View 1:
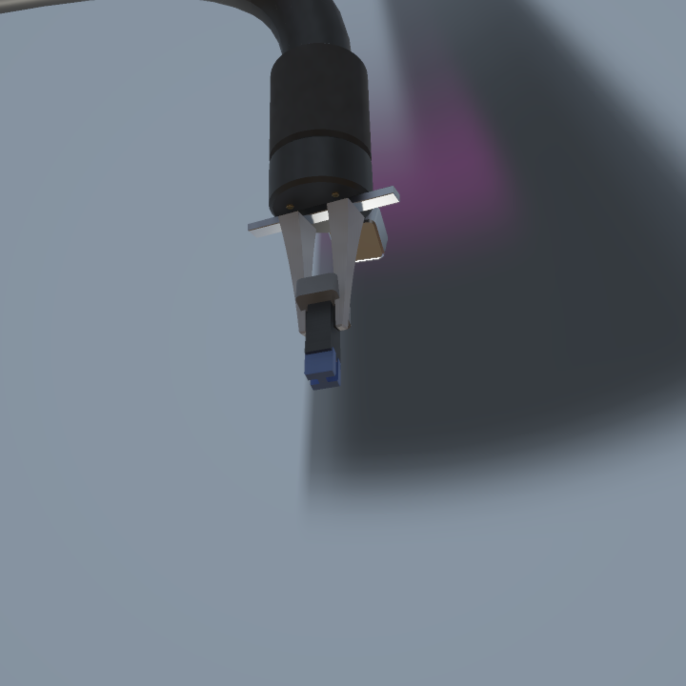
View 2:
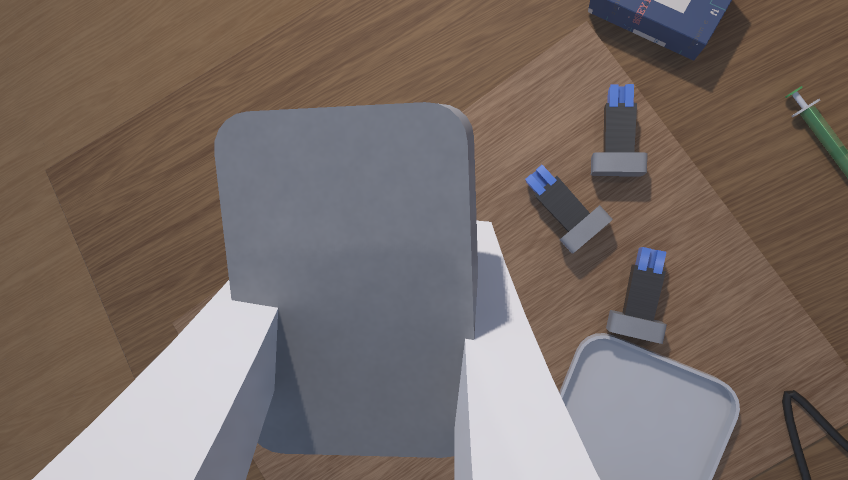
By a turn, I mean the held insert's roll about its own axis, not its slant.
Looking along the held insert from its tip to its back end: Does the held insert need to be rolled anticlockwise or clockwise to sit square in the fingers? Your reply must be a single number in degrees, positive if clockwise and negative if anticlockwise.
-8

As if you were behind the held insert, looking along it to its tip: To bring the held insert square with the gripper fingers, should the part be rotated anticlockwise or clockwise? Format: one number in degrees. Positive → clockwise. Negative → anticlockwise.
8

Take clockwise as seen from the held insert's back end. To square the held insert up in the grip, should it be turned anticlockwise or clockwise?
Clockwise
